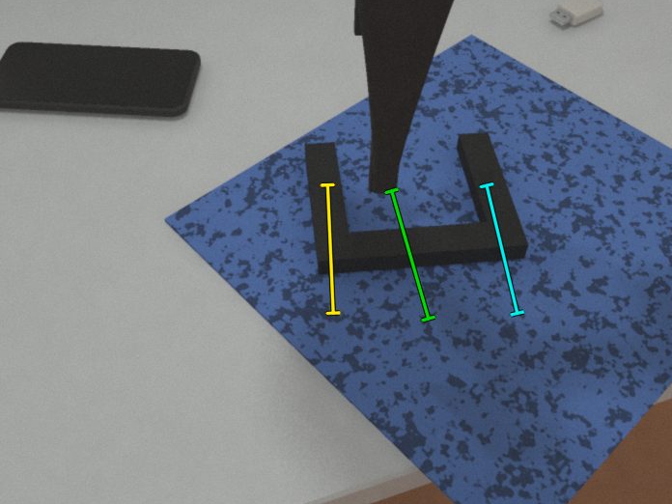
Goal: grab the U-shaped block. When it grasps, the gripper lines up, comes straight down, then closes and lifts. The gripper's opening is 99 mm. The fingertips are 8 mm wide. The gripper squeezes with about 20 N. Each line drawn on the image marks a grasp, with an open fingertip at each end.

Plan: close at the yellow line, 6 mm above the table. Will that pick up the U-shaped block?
No.
